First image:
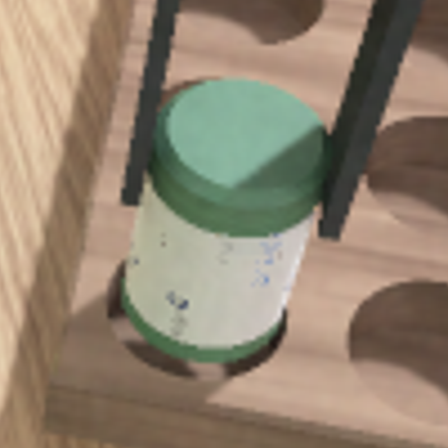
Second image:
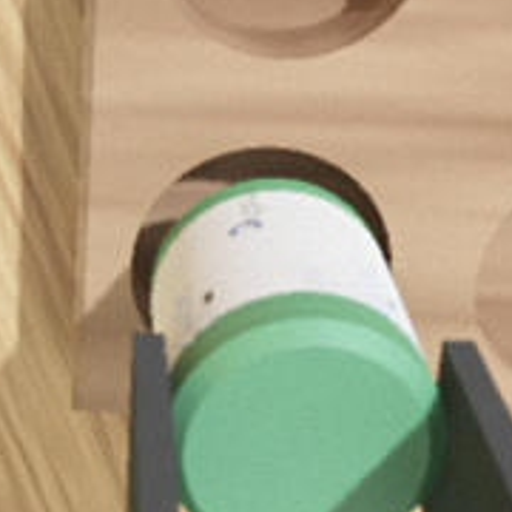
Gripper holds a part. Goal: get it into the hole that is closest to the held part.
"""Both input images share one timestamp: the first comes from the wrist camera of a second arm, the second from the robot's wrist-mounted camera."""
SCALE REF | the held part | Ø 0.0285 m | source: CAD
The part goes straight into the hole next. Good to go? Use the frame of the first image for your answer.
Yes. It's lined up and straight, so slide it straight in.
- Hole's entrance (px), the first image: (196, 307)
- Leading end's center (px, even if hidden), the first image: (200, 306)
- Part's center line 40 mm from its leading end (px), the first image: (242, 145)
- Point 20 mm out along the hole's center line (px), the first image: (216, 232)
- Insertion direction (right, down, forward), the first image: [-0.04, 0.54, 0.84]
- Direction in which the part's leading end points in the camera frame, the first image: [-0.04, 0.54, 0.84]
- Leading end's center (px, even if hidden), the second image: (264, 280)
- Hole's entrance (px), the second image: (260, 270)
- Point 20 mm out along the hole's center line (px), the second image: (277, 342)
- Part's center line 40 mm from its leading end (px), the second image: (303, 442)
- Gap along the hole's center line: 1.2 mm
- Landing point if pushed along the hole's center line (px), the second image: (263, 276)
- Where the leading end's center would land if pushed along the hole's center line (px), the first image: (198, 310)
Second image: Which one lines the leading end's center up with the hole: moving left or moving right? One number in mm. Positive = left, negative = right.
0.2
